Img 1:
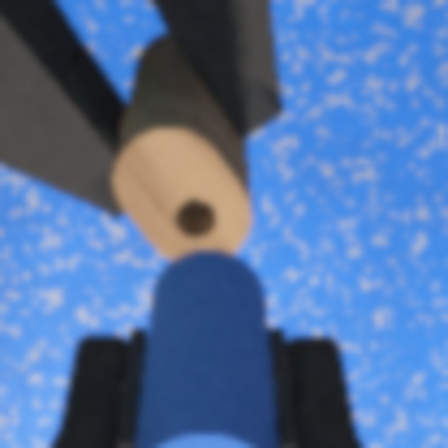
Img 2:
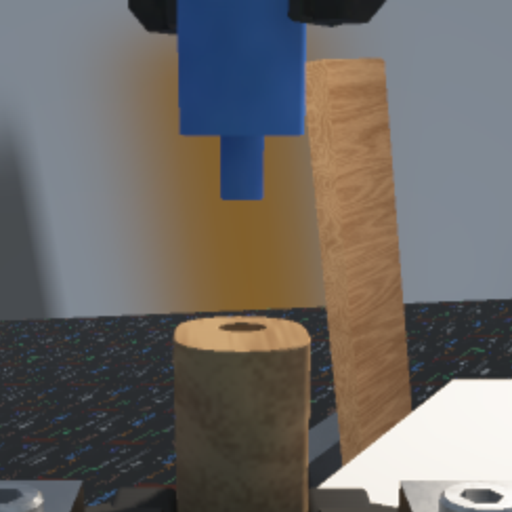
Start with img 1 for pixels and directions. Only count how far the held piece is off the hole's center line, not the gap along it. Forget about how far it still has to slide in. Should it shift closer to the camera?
Yes
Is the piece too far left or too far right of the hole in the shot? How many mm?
Right, 1.6 mm
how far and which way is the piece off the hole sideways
1.6 mm right
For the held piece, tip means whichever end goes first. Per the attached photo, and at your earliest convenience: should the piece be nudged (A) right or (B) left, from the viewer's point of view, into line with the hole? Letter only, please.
B
